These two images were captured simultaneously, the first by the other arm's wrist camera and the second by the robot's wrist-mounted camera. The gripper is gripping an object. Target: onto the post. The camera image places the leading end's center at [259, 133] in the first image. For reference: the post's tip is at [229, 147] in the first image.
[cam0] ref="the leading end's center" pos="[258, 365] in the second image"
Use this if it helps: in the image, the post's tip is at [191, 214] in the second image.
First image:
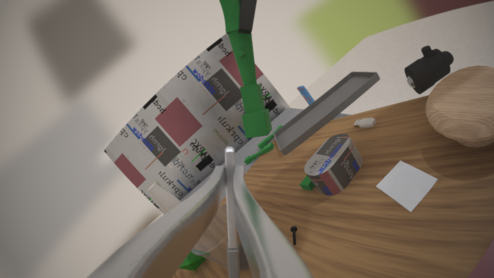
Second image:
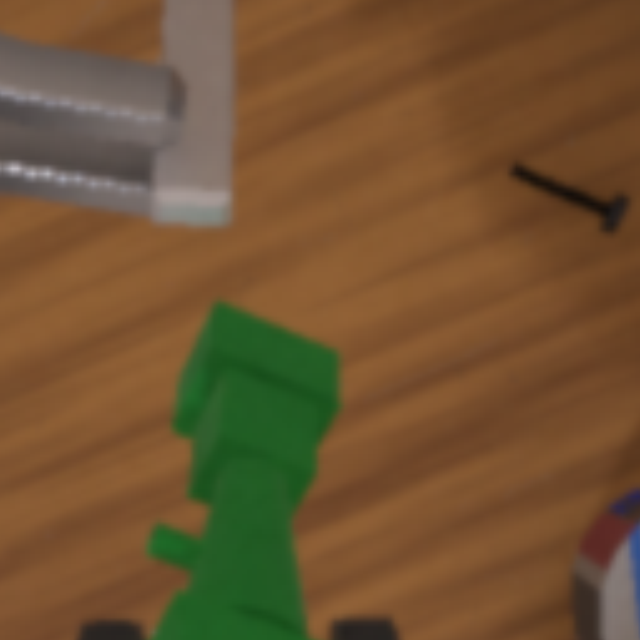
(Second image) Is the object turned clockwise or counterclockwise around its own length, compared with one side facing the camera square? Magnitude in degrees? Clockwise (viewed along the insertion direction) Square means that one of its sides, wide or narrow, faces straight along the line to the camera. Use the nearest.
21.4° clockwise

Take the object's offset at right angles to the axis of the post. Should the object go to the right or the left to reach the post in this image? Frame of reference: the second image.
The left

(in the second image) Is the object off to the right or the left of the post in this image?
The right

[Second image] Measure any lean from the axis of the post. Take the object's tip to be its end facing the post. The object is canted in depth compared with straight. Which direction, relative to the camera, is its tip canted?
Away from the camera

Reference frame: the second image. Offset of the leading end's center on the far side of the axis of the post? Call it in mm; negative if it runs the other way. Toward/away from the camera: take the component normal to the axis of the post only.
16

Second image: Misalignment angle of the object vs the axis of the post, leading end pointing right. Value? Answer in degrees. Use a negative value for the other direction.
2.3

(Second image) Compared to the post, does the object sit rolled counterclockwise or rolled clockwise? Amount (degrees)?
20.2° clockwise

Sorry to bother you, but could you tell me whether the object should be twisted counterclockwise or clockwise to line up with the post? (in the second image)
Counterclockwise

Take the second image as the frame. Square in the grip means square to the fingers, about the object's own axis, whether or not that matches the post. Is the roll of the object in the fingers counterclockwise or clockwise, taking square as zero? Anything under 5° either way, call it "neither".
clockwise
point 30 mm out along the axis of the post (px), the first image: [229, 85]
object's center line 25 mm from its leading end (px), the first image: [250, 86]
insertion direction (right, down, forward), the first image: [0.00, 0.99, 0.11]
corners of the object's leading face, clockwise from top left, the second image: [216, 296], [342, 351], [299, 430], [176, 379]
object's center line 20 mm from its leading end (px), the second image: [253, 457]
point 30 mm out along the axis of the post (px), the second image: [184, 395]
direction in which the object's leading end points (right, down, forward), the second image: [0.04, -0.62, 0.78]
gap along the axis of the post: 6 mm
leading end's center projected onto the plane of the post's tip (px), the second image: [258, 333]
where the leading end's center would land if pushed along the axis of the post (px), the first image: [259, 144]
